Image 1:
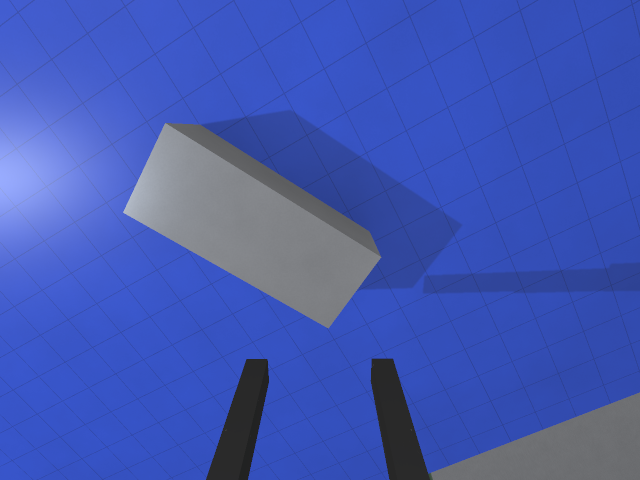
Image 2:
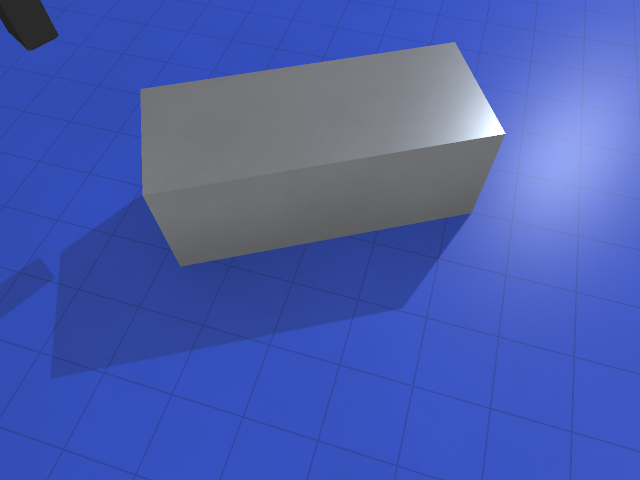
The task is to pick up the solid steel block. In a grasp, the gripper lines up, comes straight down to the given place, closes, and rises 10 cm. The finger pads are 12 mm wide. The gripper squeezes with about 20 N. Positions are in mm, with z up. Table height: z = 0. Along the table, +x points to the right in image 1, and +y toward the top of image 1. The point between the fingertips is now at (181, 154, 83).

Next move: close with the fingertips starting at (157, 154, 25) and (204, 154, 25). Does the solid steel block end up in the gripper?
No
